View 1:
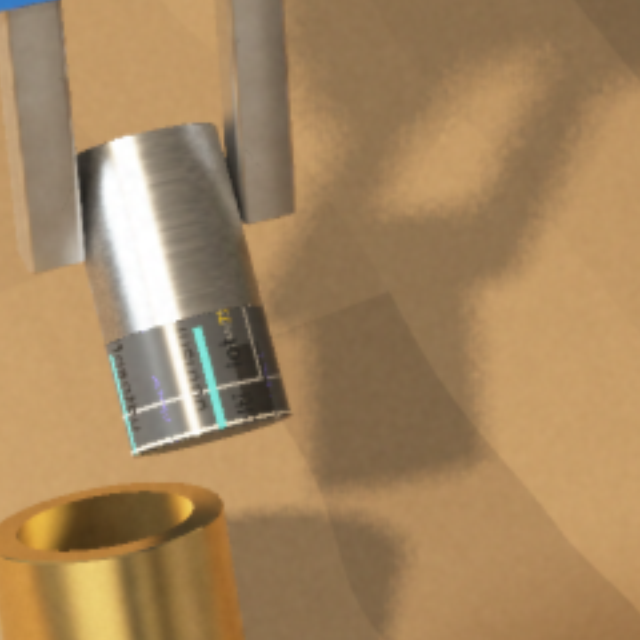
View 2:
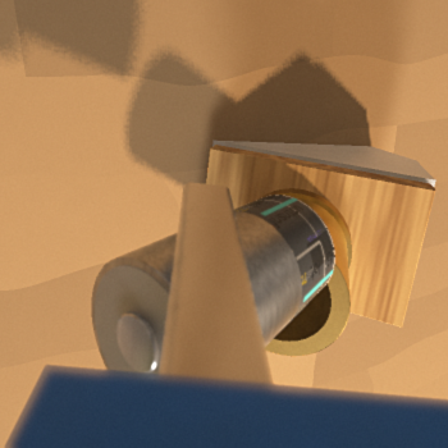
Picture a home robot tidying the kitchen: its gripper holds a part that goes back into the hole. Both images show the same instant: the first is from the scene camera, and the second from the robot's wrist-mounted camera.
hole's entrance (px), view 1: [104, 520]

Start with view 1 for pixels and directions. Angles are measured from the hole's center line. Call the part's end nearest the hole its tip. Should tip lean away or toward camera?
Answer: away

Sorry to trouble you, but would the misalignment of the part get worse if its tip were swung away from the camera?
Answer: No
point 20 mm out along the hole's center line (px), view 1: [88, 424]
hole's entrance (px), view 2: [279, 295]

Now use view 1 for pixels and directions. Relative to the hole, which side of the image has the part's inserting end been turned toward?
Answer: Right

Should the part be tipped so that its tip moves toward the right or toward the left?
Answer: Its tip should move toward the left.
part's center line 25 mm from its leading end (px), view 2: [241, 273]
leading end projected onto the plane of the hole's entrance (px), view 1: [221, 492]
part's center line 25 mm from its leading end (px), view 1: [181, 316]

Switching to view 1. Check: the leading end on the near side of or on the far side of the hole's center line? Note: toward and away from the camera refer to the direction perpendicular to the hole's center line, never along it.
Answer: far side

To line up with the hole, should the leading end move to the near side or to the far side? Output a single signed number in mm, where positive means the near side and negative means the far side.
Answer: 6.0
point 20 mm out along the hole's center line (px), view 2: [270, 329]
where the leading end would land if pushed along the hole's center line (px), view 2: [288, 231]
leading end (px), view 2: [284, 245]
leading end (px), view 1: [212, 437]
